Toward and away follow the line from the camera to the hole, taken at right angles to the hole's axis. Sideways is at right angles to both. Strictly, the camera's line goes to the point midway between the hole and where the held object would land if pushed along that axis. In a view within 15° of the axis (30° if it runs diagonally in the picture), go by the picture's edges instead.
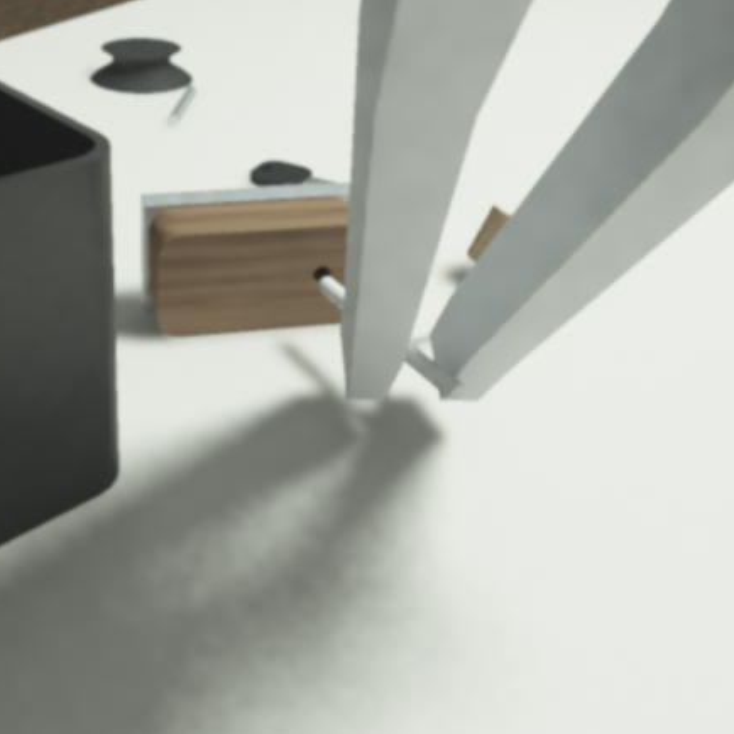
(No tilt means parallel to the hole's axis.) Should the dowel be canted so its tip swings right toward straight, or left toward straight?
Right
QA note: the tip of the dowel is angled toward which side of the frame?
Left
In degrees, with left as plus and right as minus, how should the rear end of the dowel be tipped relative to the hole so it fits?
+12°
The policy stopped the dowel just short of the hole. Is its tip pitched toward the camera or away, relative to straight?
Its tip is pitched toward the camera.
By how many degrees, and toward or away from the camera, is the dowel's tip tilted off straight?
9 degrees, toward the camera.
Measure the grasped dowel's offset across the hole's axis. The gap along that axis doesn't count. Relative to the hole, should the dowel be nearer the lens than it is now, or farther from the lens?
Farther
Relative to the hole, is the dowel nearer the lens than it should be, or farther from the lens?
Nearer
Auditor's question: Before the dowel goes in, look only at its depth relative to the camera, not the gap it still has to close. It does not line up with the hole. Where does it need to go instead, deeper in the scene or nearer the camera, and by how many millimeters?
Deeper in the scene, 3 mm
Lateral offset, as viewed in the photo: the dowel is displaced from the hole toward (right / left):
Left
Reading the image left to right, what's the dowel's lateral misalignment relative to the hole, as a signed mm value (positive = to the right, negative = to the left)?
-1 mm
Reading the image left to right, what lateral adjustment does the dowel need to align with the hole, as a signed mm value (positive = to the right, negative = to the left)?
+1 mm
